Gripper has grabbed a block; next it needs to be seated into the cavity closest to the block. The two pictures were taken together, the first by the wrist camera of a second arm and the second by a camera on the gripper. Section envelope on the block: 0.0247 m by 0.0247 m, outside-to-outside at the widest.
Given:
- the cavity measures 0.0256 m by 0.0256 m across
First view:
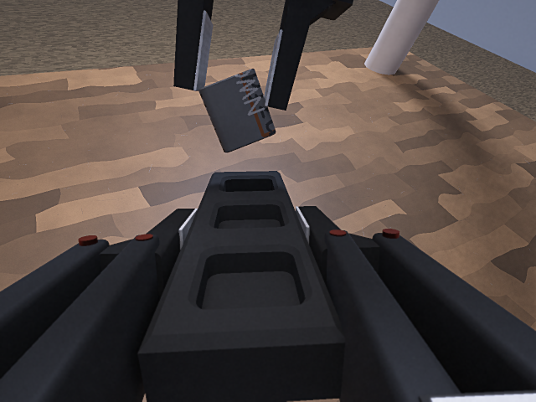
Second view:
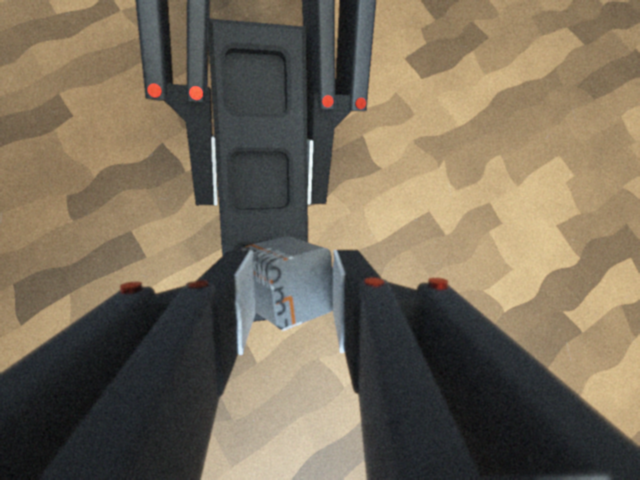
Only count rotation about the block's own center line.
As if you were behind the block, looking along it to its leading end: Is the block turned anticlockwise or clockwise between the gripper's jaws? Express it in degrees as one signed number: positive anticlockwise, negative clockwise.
6

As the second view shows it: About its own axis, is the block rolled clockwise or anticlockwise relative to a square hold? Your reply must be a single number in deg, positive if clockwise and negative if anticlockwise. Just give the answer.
-6

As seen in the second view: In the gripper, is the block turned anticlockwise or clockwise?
Anticlockwise
